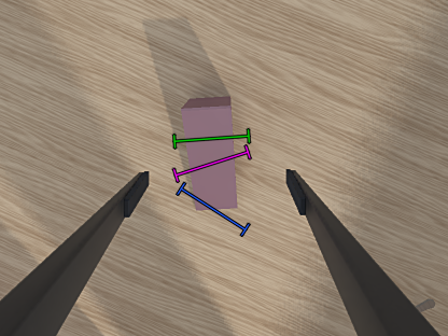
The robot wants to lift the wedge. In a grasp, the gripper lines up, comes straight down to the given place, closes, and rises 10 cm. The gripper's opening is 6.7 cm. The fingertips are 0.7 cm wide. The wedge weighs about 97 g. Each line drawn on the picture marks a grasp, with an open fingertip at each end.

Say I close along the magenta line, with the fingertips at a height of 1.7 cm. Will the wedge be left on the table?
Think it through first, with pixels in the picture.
Open fingertips: [175, 175] and [247, 152]
Way in: clear.
The fingers overlap it by 1.1 cm from their tips.
Width at the pads: 4.1 cm
Once gripped, the pads press on it about 15° from head-on.
Weight: about 97 g
Center of mass: [211, 141], 1.9 cm horizontally from the middle of where it's gripped
The pads can hold that.
Answer: No
